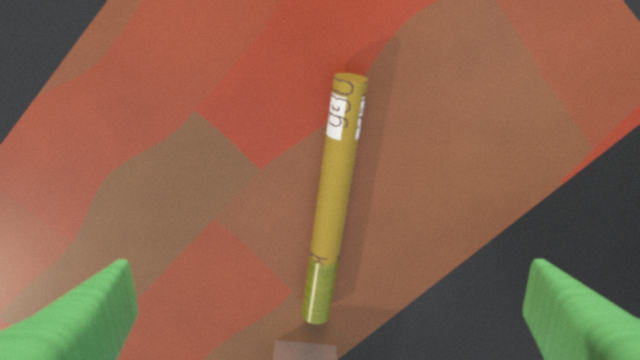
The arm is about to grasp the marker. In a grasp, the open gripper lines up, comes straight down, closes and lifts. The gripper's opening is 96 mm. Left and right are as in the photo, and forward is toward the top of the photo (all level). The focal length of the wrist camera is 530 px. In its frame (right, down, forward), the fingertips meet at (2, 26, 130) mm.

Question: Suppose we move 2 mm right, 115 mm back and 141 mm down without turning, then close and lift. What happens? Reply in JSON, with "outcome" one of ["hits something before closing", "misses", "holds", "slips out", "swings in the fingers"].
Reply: {"outcome": "holds"}

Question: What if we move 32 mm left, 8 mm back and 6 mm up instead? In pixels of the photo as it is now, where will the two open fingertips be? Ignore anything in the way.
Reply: (0, 325) and (396, 326)

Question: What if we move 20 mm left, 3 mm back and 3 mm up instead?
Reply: (52, 303) and (447, 303)

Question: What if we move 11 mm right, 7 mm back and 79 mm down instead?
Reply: (234, 178) and (483, 177)

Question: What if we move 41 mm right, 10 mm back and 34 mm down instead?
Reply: (306, 247) and (617, 246)
